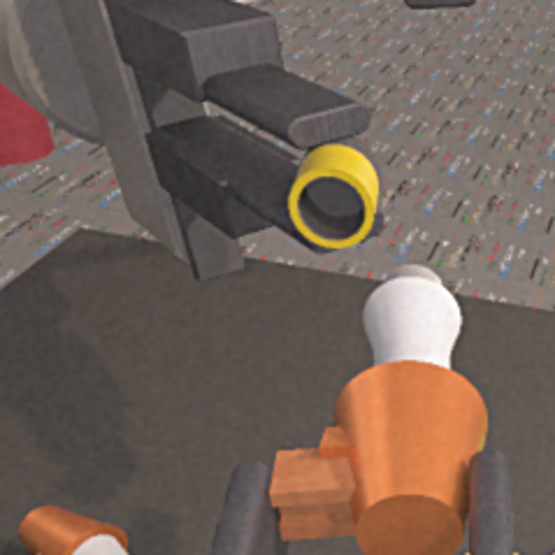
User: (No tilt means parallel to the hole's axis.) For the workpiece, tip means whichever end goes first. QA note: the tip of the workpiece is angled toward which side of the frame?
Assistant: Left

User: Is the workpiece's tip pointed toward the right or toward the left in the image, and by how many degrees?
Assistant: Toward the left, 2°

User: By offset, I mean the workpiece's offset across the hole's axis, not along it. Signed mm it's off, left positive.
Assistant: -23 mm

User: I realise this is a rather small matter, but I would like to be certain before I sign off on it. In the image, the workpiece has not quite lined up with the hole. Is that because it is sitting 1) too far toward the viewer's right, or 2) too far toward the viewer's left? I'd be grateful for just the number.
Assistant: 1

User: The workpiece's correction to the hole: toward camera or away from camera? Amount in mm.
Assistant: Toward camera, 16 mm.

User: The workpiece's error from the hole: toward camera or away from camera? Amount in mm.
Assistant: Away from camera, 16 mm.
